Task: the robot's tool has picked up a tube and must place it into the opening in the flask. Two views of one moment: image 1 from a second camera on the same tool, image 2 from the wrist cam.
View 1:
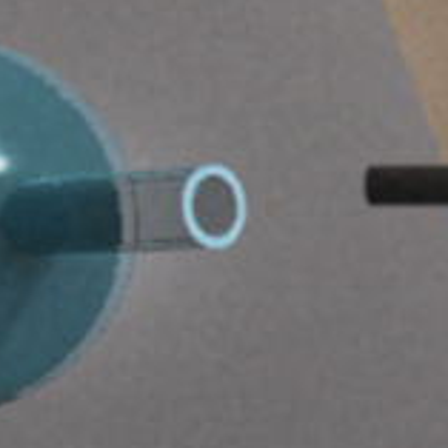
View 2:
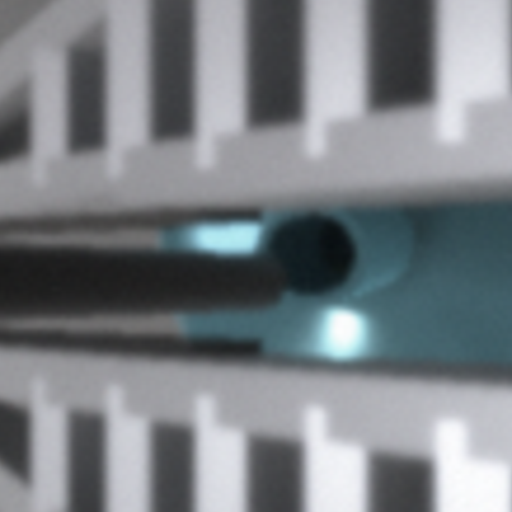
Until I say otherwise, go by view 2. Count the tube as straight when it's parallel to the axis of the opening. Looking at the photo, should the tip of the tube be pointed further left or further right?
It should be pointed further left.
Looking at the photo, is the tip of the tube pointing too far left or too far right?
It's pointing too far right.
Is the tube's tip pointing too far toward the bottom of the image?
Yes
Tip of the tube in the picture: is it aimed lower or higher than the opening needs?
lower
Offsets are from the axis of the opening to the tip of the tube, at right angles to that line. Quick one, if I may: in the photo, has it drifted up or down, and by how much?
Down, 1.4 mm
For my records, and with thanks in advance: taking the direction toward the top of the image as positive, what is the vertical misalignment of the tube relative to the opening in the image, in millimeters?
-1.4 mm
